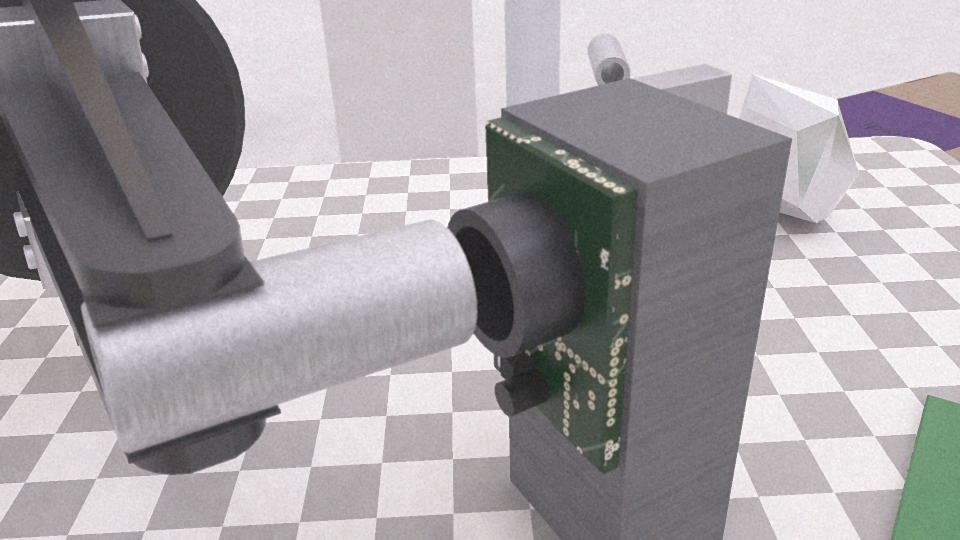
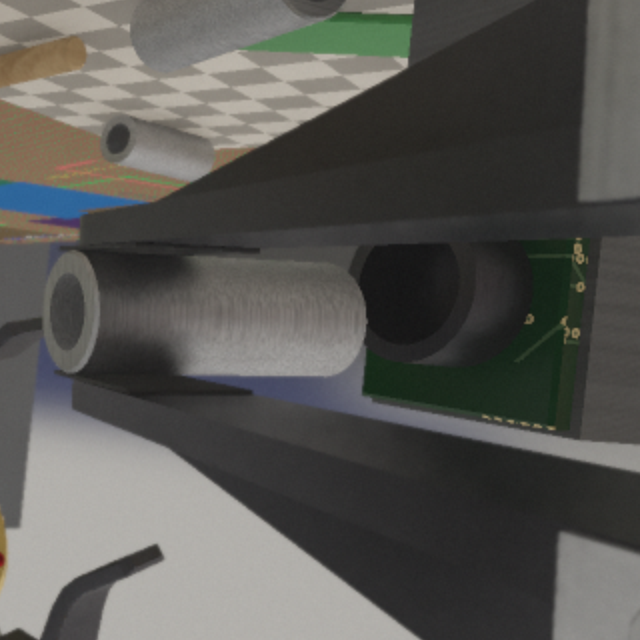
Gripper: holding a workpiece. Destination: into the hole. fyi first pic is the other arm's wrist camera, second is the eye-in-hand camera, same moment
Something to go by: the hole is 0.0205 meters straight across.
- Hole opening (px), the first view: (481, 284)
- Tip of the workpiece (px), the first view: (443, 282)
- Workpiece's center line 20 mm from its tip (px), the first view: (320, 317)
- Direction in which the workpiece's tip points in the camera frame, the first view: [0.85, -0.24, 0.47]
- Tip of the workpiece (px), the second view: (322, 319)
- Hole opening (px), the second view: (405, 285)
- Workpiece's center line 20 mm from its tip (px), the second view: (223, 316)
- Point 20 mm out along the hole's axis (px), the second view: (309, 273)
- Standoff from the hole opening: 10.5 mm
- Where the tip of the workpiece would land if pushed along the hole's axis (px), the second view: (370, 325)
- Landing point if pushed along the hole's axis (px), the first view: (501, 263)
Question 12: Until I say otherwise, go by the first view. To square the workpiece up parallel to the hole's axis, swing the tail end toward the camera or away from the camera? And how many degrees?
3° away
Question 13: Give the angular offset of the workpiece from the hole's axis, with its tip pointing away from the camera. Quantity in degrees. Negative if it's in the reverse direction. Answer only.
+3
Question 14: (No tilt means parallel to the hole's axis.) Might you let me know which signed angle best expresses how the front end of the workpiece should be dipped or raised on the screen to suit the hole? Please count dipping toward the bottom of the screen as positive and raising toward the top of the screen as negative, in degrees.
-2°
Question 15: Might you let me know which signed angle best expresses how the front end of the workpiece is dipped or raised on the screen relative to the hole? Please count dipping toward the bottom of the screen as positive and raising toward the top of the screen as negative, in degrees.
+2°
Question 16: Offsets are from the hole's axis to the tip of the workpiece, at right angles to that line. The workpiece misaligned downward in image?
No
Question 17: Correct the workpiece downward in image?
Yes
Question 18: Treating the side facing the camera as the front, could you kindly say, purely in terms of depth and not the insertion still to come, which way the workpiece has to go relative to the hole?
Toward the back
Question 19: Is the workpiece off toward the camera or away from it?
toward
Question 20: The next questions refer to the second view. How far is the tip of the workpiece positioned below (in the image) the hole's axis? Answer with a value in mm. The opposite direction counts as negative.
+7.6
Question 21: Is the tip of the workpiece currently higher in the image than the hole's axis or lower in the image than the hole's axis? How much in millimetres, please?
7.6 mm lower
